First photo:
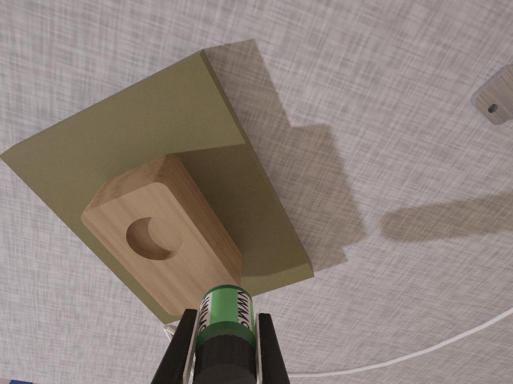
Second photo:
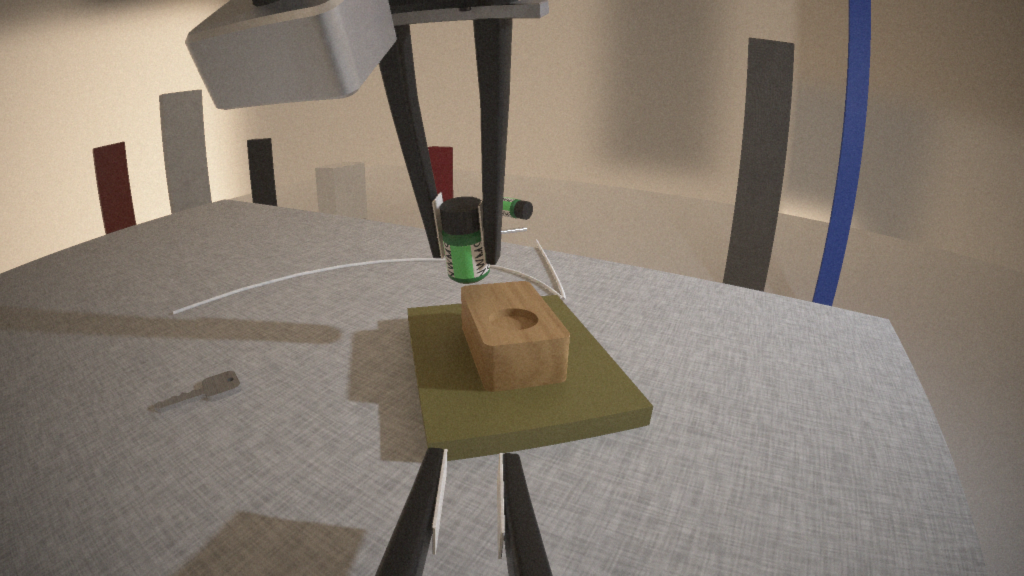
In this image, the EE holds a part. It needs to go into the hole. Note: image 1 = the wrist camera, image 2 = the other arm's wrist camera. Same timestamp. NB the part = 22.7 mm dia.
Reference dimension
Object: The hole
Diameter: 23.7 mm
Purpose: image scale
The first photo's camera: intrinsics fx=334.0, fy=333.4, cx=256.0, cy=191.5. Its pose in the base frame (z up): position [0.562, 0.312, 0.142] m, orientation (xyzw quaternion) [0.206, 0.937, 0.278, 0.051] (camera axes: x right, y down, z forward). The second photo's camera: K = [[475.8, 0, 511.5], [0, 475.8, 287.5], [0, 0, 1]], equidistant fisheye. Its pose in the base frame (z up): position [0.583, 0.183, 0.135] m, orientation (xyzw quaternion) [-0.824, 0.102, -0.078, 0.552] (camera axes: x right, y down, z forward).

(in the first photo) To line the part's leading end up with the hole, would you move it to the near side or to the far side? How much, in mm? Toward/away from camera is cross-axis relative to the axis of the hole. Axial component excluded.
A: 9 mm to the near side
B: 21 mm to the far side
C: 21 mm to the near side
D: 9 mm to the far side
C
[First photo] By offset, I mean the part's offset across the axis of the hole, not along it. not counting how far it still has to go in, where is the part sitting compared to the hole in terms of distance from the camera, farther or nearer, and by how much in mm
farther, 21 mm
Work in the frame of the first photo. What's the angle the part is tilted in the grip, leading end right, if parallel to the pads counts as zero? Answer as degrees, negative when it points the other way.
-2.4
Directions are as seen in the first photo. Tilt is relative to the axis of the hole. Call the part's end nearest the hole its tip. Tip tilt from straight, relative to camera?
10.8° away from the camera.
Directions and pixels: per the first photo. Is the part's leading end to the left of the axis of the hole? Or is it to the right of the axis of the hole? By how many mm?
Right, 35 mm
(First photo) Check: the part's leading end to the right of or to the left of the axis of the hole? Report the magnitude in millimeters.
Right, 35 mm
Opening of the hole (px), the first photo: x=155, y=239
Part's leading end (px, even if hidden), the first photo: x=227, y=302
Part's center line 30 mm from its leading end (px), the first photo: x=225, y=359
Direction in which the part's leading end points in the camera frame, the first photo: [-0.06, -0.38, 0.92]
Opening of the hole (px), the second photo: x=513, y=318
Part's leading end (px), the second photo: x=469, y=274
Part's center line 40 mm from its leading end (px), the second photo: x=461, y=205
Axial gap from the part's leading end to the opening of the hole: 9 mm
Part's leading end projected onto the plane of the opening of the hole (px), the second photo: x=469, y=291
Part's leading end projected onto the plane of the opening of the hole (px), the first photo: x=228, y=286
